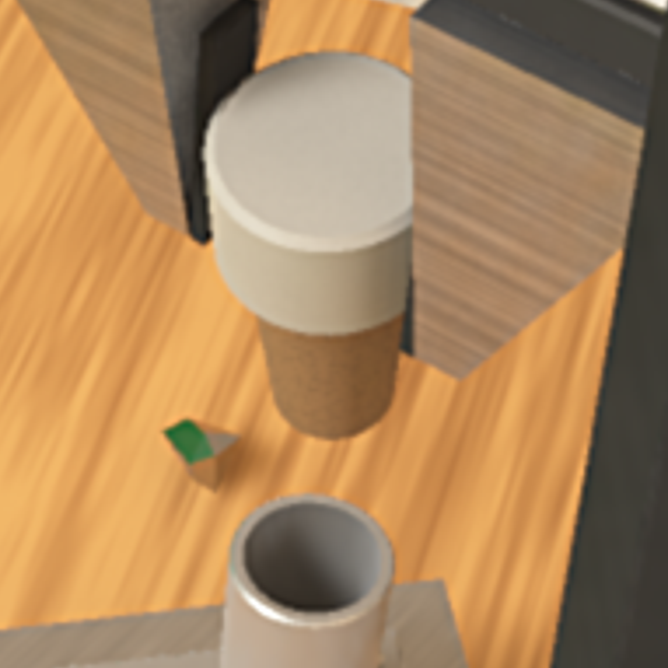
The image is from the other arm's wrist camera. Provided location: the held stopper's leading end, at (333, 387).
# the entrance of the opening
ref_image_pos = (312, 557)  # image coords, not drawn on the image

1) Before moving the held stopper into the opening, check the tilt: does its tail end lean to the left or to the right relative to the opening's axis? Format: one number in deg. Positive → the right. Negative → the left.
-5
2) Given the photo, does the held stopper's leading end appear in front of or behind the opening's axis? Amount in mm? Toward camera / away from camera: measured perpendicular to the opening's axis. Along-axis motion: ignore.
0 mm
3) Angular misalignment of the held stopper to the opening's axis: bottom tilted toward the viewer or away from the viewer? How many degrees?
Away, 10 degrees
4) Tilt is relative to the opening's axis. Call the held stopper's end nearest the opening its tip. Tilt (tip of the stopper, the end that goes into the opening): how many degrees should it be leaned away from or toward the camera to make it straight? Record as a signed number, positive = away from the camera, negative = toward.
-10°
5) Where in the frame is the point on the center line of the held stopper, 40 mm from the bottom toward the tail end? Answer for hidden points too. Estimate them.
(328, 175)
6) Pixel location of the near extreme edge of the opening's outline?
(305, 613)
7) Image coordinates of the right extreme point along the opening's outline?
(381, 565)
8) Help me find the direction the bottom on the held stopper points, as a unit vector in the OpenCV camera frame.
[0.07, 0.40, 0.91]
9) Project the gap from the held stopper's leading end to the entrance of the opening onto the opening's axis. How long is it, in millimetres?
33 mm
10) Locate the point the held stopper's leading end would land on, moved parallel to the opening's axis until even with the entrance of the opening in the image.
(311, 558)
